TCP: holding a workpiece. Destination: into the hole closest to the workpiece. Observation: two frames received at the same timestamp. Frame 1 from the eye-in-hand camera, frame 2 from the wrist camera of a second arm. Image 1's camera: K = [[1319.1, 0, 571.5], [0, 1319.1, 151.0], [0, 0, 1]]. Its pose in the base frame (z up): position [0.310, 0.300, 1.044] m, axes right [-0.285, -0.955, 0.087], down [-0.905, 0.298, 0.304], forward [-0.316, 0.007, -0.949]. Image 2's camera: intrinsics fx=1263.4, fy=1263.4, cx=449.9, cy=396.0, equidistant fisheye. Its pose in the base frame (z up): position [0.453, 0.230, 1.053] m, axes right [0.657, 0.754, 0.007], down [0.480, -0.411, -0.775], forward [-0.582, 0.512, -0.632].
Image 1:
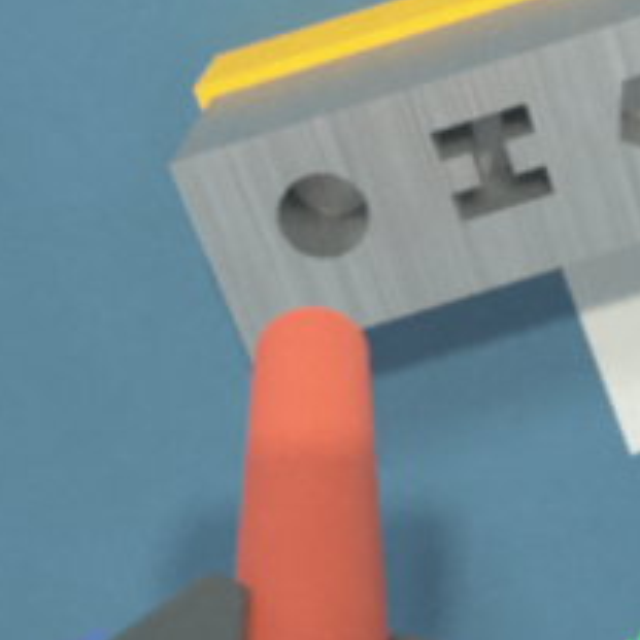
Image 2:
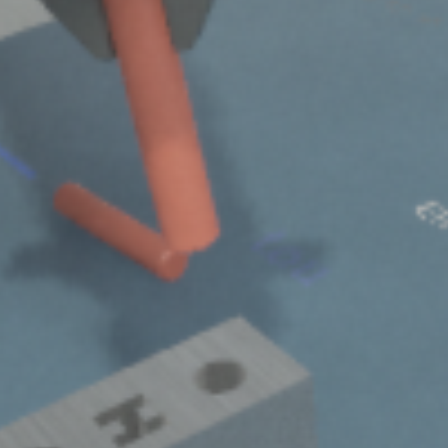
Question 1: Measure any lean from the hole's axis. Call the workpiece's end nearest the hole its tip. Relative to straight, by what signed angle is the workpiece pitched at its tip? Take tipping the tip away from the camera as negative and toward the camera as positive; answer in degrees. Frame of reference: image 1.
+2°

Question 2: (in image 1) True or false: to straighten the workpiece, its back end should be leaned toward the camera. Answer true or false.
true

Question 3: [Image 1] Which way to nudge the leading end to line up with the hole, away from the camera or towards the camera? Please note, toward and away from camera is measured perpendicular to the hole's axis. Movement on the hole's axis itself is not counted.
Towards

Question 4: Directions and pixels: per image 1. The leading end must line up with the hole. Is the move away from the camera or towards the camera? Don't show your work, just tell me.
Towards

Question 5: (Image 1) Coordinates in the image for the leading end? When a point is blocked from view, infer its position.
(311, 351)

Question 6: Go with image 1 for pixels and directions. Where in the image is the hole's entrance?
(323, 216)

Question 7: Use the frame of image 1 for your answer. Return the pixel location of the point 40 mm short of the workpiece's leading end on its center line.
(309, 610)

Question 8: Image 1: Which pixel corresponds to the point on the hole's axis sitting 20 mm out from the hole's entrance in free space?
(307, 277)

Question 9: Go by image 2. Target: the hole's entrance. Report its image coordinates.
(220, 376)

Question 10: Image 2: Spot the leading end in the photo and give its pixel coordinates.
(192, 240)

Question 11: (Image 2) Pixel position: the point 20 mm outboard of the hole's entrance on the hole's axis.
(210, 302)

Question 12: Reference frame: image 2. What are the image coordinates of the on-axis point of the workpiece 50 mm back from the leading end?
(139, 15)

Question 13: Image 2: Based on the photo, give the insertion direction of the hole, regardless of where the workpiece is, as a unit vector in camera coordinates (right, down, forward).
[-0.01, 0.77, 0.63]

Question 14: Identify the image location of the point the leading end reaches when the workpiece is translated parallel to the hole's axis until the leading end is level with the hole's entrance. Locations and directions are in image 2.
(210, 372)

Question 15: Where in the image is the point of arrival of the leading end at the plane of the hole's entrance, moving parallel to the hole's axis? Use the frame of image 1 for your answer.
(337, 232)
